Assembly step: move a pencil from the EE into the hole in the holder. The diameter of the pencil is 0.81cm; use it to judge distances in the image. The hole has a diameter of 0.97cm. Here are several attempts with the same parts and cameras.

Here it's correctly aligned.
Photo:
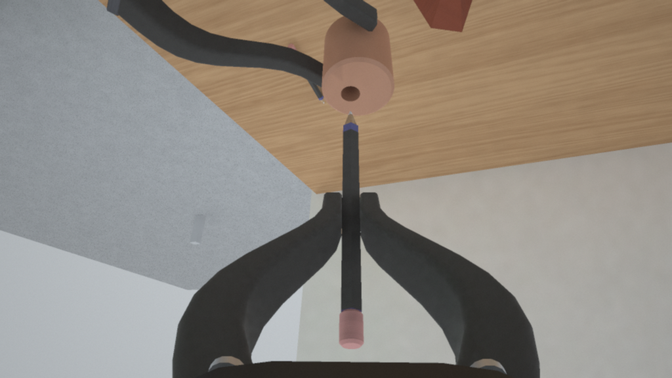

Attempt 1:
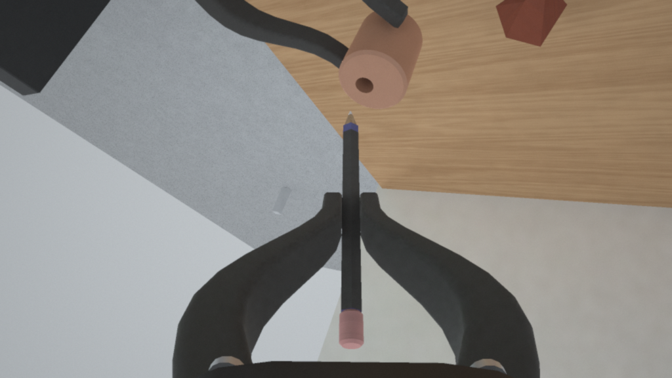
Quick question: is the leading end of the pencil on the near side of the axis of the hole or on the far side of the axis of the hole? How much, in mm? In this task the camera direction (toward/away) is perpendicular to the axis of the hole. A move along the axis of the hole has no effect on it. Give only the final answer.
Near side, 1 mm
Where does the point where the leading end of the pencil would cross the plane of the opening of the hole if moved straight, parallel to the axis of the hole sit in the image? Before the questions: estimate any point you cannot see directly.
[363, 83]
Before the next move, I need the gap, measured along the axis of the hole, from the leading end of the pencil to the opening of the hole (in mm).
23 mm

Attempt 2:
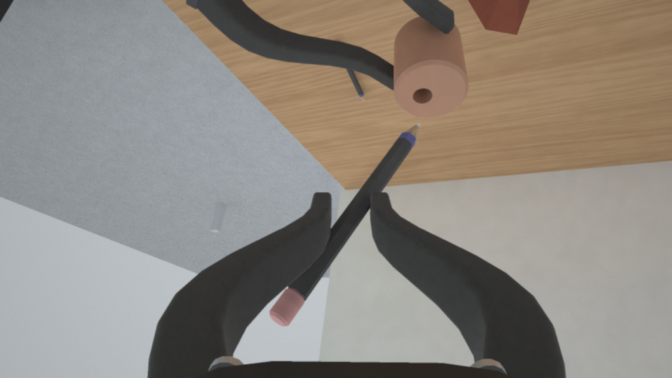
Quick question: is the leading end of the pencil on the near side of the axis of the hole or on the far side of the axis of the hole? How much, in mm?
Near side, 1 mm
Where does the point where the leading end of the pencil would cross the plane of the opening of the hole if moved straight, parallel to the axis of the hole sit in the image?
[417, 95]
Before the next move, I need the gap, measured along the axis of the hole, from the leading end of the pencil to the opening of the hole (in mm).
20 mm

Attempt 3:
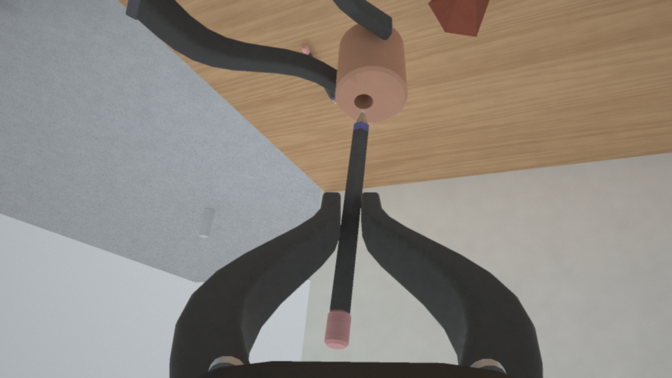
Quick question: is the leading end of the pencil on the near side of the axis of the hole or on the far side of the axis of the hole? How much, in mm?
Near side, 5 mm
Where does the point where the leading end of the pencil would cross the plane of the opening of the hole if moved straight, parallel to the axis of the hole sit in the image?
[363, 94]
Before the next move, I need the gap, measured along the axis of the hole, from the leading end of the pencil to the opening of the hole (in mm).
12 mm

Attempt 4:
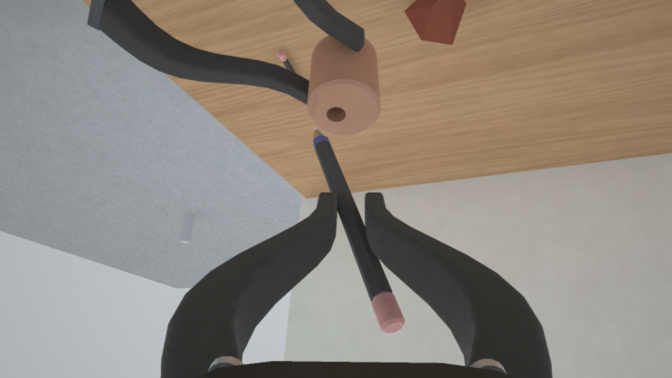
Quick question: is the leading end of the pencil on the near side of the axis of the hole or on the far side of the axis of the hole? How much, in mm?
Far side, 5 mm
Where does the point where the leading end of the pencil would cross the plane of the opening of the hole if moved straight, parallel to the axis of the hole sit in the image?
[315, 120]
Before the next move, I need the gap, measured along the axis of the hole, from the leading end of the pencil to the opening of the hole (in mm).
5 mm

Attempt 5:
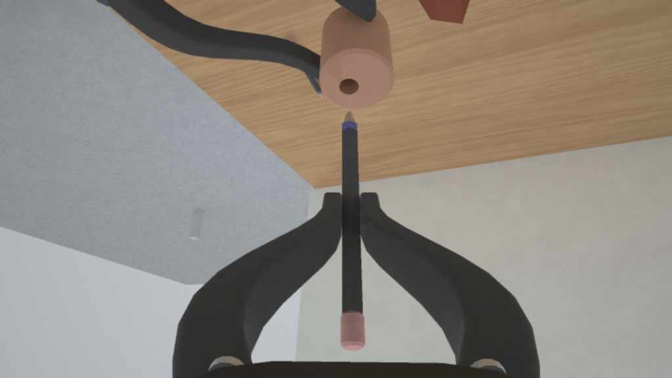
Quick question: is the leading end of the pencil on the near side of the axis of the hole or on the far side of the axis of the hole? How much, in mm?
Far side, 4 mm
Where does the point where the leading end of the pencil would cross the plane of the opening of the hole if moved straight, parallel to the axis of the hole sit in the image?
[349, 93]
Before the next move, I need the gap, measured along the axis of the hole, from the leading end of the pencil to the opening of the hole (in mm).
11 mm

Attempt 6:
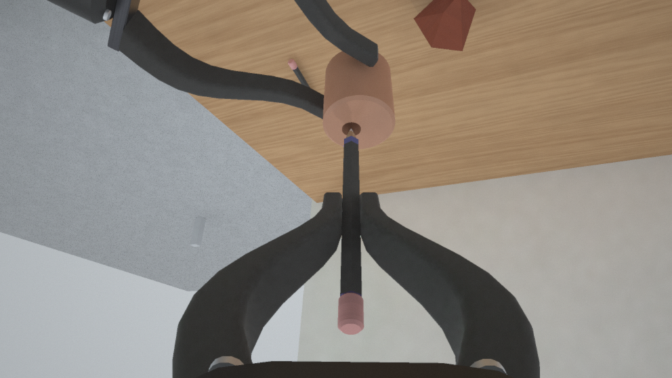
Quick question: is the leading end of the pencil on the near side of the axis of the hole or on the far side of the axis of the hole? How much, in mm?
0 mm
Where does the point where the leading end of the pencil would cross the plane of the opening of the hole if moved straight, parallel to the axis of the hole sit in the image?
[351, 129]
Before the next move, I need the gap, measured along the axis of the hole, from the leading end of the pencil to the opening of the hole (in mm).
0 mm

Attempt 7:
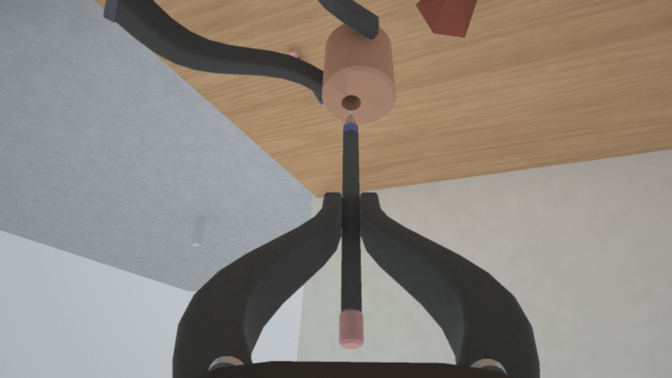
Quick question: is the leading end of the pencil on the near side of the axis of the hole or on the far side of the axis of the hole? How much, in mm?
0 mm
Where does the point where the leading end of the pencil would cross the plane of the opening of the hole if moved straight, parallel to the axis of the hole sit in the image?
[350, 103]
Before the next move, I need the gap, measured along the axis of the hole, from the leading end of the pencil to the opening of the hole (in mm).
6 mm
